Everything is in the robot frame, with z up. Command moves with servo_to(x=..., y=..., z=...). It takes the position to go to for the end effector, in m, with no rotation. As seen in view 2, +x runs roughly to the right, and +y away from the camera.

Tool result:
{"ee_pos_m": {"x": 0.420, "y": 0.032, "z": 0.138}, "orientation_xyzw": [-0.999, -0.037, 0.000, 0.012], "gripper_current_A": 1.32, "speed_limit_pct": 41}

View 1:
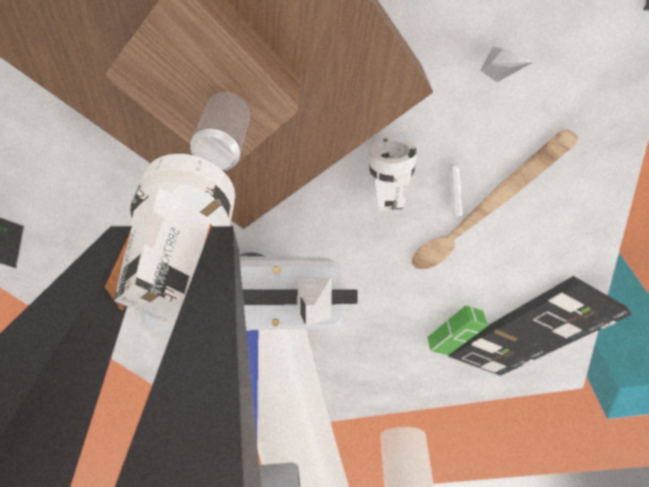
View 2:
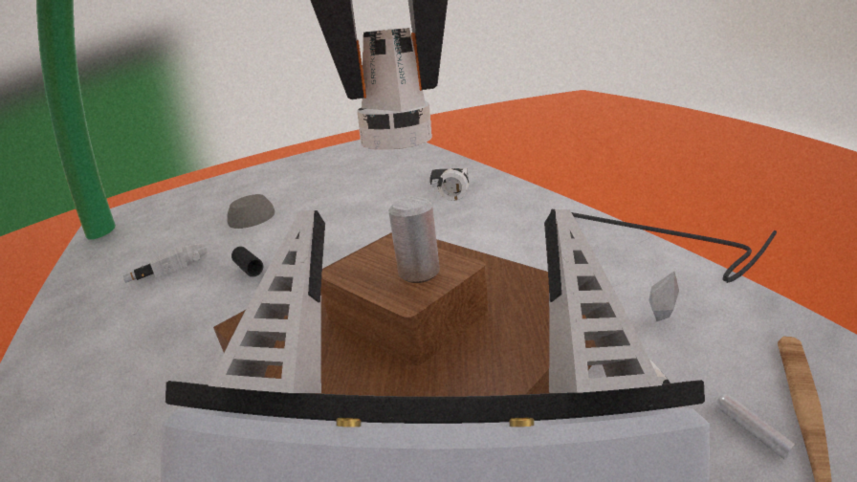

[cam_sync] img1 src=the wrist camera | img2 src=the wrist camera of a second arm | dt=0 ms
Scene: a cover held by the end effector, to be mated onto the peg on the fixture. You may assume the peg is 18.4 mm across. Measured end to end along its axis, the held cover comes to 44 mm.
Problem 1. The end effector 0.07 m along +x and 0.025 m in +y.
servo_to(x=0.490, y=0.057, z=0.138)
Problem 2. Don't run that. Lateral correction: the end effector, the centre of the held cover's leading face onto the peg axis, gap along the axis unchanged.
servo_to(x=0.422, y=0.029, z=0.138)
